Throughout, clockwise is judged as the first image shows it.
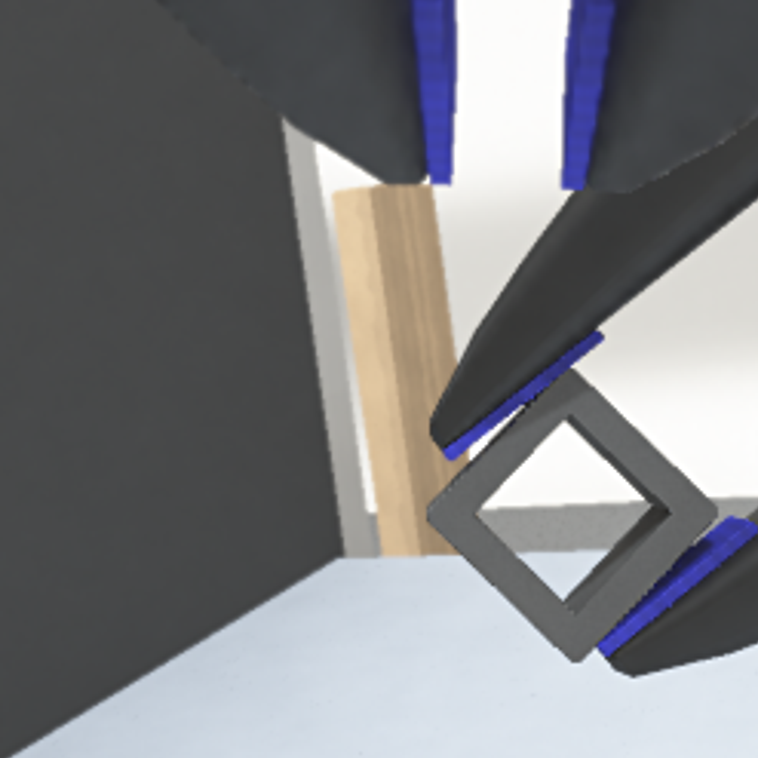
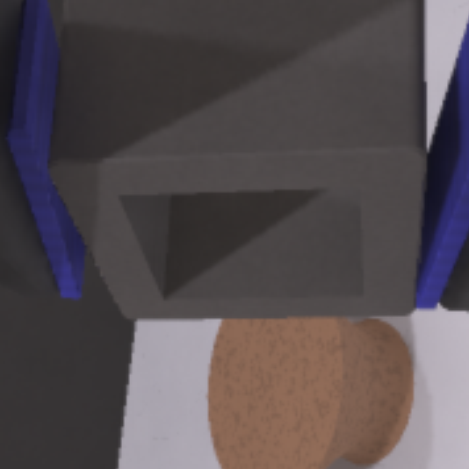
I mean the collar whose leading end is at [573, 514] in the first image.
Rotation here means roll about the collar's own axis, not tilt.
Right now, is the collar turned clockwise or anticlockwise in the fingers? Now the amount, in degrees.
Anticlockwise, 7.5 deg
